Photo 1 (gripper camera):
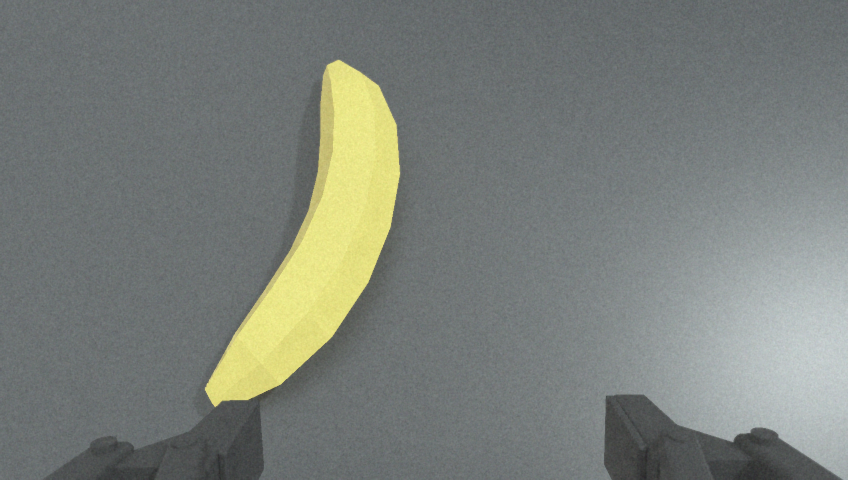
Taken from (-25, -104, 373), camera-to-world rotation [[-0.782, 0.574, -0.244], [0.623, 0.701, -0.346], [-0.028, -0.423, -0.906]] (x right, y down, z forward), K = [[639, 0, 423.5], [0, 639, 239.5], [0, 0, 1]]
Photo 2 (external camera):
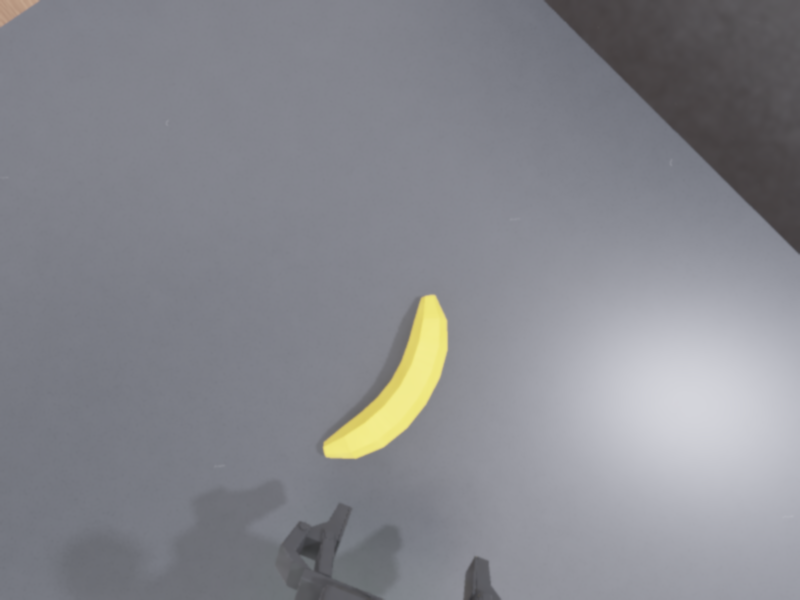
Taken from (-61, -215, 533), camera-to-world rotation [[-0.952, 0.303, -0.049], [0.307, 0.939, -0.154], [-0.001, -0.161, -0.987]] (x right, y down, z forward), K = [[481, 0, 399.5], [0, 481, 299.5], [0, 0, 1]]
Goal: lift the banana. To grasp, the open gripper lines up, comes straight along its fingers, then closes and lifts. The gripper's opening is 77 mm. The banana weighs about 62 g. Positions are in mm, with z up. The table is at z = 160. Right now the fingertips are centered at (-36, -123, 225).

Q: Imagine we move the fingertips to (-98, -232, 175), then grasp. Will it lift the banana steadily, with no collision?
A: Yes.

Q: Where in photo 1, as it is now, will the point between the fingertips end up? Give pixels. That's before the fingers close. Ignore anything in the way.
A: (379, 114)
